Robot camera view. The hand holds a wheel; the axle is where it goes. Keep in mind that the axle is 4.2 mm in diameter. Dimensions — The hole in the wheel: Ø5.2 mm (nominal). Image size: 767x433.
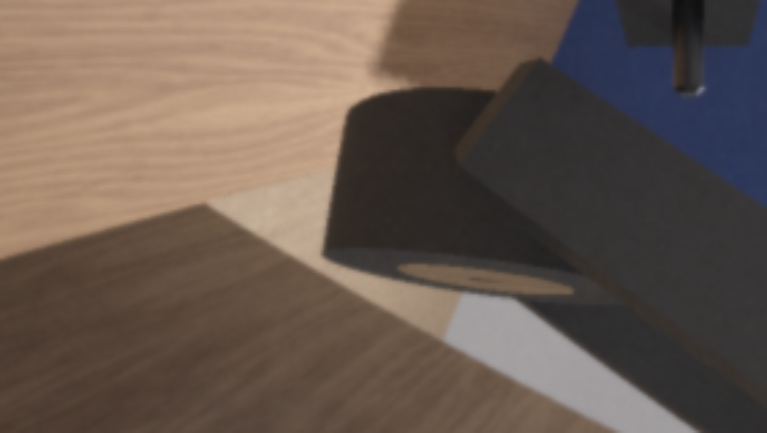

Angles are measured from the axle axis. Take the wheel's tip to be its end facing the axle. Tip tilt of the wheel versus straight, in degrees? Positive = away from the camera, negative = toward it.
+7°

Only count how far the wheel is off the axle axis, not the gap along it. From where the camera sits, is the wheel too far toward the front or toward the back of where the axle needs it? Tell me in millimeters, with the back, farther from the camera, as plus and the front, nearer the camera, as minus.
+9.8 mm

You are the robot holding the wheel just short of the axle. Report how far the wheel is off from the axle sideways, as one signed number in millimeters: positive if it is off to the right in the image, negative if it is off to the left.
-25.6 mm

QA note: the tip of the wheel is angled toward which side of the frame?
Right

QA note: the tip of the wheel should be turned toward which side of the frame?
Left
